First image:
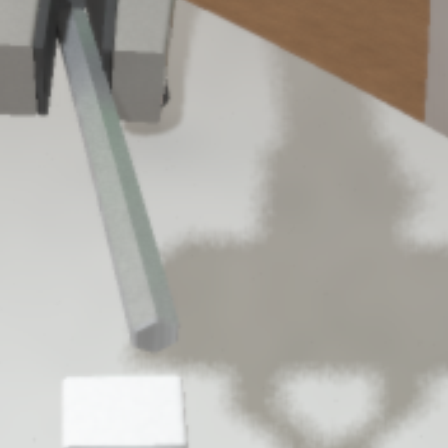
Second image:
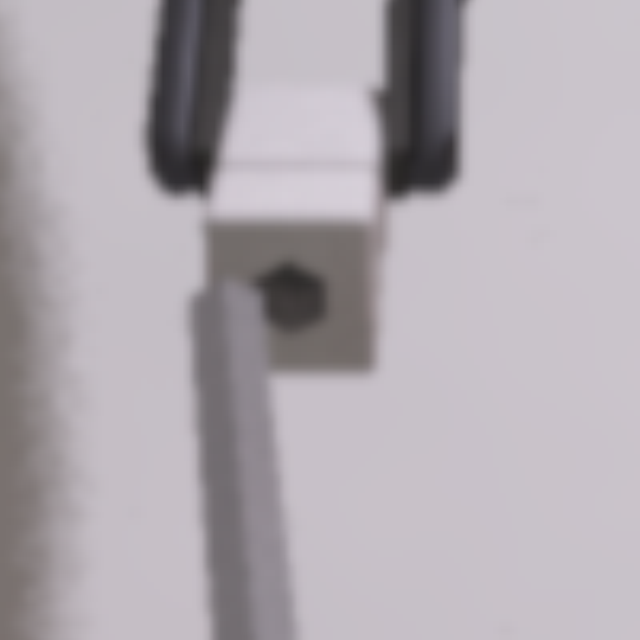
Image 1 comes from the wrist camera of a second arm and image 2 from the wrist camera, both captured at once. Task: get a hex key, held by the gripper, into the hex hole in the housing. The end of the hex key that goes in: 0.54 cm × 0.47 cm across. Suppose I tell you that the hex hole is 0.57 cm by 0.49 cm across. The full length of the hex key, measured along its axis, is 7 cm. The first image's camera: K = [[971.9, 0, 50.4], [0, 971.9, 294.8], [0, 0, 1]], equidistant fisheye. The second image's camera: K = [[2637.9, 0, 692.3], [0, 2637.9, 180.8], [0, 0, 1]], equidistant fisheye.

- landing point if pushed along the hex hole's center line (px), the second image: (233, 265)
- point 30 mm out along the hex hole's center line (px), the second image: (256, 538)

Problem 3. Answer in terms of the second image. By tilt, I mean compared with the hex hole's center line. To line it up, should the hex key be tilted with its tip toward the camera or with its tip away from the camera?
Tilt it 7° with its tip away from the camera.

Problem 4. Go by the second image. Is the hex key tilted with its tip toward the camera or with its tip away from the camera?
It's tilted 7° with its tip toward the camera.
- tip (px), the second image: (225, 309)
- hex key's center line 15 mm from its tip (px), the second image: (237, 456)
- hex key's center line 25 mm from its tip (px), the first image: (115, 182)
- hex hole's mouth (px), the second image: (290, 298)
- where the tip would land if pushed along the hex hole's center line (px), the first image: (159, 392)

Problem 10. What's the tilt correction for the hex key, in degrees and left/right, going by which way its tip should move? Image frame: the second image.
9° right
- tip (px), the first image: (156, 337)
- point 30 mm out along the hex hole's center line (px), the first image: (111, 180)
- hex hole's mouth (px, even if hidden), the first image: (120, 405)
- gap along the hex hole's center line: 6.4 mm
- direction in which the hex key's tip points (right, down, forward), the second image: [-0.19, -0.54, 0.82]

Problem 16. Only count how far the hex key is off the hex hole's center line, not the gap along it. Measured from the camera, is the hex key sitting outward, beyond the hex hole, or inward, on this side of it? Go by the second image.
Inward

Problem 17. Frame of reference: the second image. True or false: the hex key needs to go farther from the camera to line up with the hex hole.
True

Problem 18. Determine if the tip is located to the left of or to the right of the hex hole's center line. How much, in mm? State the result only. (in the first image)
3.8 mm right

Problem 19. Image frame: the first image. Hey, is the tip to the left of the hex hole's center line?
no

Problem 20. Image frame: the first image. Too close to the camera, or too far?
Too close.

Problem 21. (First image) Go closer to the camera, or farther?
Farther.
